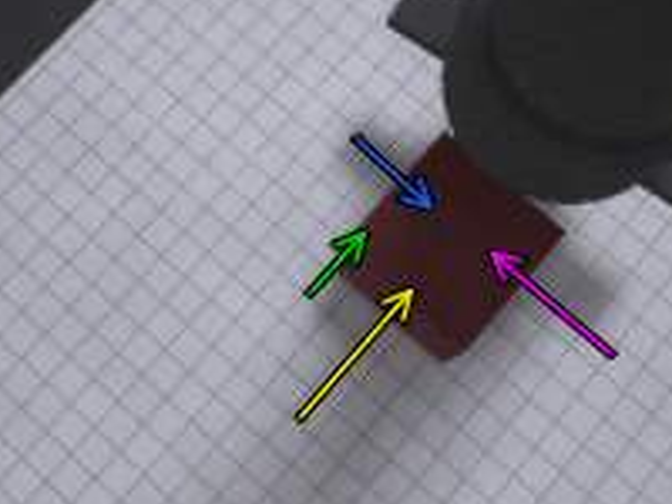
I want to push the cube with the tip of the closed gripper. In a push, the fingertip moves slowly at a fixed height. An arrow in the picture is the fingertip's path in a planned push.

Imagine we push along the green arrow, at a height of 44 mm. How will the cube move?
It slides, and turns clockwise by about 15° (seen from above).
